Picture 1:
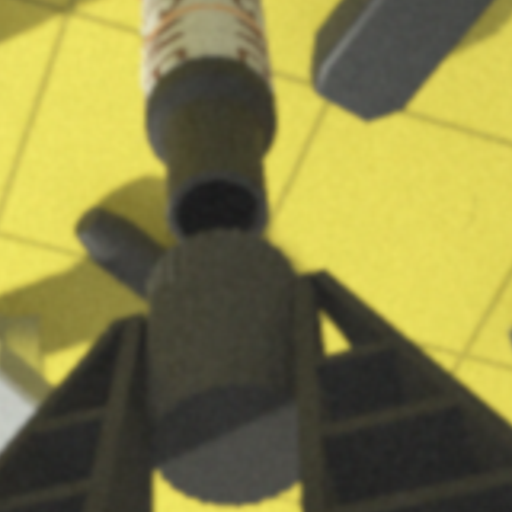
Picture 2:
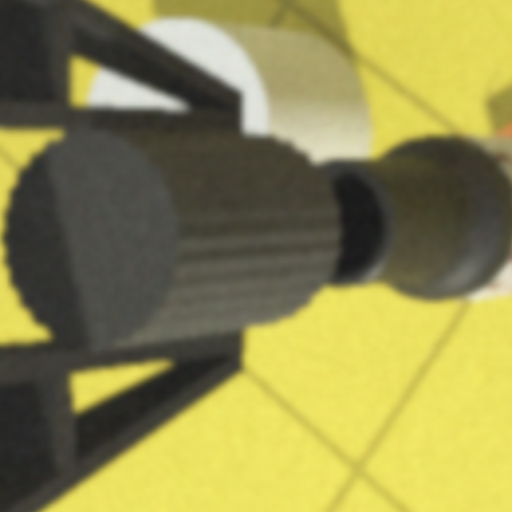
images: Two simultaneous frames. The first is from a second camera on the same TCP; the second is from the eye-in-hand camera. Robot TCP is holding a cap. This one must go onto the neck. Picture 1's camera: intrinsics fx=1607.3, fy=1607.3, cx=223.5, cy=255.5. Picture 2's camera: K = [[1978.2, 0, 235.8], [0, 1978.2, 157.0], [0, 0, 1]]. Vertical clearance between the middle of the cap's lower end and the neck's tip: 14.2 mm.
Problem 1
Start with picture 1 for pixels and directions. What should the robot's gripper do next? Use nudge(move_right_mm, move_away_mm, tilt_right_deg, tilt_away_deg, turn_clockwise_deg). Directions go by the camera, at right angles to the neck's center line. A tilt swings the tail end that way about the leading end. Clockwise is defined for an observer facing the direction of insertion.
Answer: nudge(0.1, 0.0, 0, 0, 0)
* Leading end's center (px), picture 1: [223, 290]
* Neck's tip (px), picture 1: [218, 214]
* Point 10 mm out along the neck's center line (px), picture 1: [222, 267]
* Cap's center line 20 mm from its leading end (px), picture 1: [232, 415]
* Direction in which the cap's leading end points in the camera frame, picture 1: [-0.05, -0.60, 0.80]
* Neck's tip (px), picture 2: [336, 223]
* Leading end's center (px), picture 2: [256, 229]
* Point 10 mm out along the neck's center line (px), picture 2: [280, 226]
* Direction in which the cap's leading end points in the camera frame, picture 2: [0.52, 0.00, 0.85]
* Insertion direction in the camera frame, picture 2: [0.53, 0.00, 0.85]
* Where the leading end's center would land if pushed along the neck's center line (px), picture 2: [336, 224]
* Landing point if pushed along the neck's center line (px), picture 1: [217, 215]
